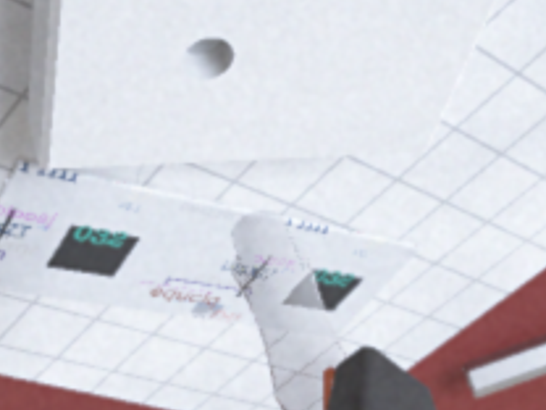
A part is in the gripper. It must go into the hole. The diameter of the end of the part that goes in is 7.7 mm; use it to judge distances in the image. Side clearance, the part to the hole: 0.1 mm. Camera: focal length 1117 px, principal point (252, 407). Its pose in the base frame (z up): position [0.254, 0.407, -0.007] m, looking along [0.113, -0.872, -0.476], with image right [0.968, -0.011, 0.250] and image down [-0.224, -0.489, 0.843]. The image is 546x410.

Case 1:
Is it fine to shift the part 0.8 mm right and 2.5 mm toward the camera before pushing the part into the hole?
Yes. It's already straight, so go ahead.
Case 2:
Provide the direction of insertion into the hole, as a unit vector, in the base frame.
[0.00, 0.00, -1.00]
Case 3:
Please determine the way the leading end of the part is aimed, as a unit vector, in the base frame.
[-0.03, -0.01, -1.00]
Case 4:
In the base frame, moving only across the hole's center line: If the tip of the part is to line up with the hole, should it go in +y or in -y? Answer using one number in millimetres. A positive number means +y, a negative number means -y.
+2.6
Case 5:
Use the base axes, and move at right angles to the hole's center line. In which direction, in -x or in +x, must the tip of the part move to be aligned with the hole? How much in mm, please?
0.3 mm +x
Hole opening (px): (208, 59)
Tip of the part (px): (257, 228)
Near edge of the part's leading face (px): (252, 211)
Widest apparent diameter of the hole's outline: 54 px
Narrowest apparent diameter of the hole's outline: 40 px
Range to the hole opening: 17.0 cm
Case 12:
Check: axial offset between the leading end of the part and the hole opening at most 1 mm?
No
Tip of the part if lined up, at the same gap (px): (259, 215)
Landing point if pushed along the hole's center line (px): (206, 73)
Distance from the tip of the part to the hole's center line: 2.7 mm
